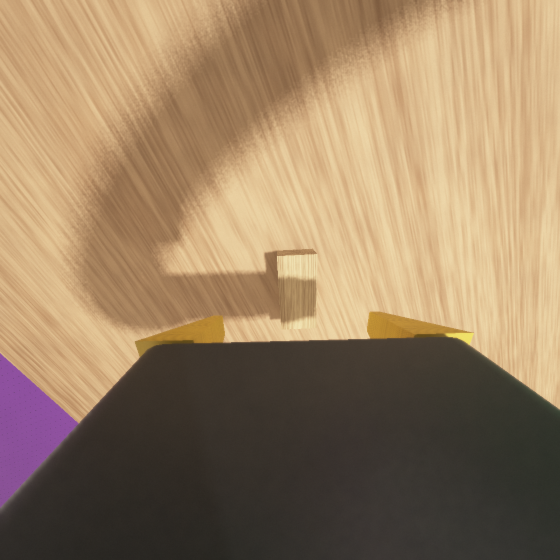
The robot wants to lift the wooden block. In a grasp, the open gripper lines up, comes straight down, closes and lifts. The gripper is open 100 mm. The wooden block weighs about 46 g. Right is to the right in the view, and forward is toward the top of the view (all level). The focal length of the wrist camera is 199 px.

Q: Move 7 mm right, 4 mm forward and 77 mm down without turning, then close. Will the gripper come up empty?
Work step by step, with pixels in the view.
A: Open fingertips: [249, 280] and [343, 278]
Their height above the table: 9 mm
Way in: clear.
The fingers overlap it by 17 mm from their tips.
Width at the pads: 37 mm
Once gripped, the pads press on it head-on.
Weight: about 46 g
Center of mass: [296, 289], 9 mm horizontally from the middle of where it's gripped
The pads can hold that.
Answer: No

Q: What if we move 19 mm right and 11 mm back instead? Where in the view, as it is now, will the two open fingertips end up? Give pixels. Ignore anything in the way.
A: [251, 337] and [391, 333]

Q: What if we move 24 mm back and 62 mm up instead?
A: [191, 449] and [418, 444]

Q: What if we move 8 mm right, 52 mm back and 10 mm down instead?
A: [242, 372] and [363, 369]

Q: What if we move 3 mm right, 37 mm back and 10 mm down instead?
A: [234, 357] and [359, 354]
